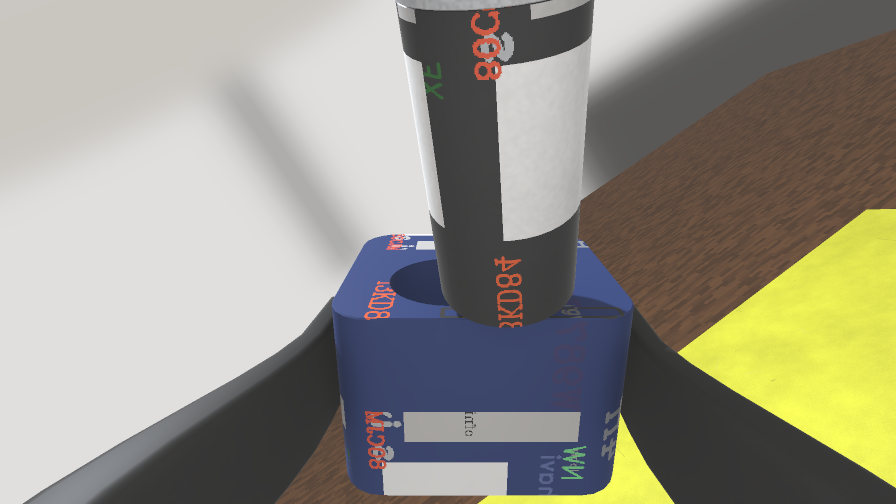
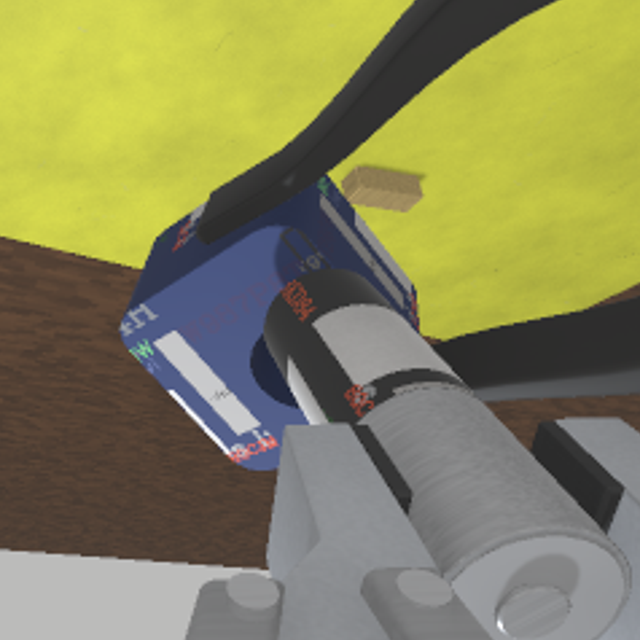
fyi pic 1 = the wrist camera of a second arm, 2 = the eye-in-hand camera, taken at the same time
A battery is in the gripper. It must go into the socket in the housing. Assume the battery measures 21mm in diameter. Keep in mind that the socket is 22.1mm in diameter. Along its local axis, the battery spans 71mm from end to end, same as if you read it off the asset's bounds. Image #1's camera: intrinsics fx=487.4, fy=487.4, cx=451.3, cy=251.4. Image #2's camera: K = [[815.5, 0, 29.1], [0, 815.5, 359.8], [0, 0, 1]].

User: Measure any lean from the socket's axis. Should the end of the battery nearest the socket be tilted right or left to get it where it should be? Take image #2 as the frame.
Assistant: right

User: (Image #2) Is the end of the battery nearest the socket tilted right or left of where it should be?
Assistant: left

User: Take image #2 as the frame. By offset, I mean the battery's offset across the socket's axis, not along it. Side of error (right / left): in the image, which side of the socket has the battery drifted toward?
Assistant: Right

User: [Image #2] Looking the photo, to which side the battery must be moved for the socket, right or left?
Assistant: Left

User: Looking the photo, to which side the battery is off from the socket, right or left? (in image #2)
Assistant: Right

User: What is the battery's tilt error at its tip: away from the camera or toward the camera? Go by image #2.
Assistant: The tip is off by 7° away from the camera.

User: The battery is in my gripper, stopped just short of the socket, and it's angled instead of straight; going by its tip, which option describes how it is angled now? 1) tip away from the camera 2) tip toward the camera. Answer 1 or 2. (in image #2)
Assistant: 1

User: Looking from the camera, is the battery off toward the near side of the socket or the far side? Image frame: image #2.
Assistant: Near side

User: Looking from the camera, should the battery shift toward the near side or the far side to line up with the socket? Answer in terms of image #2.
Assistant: Far side
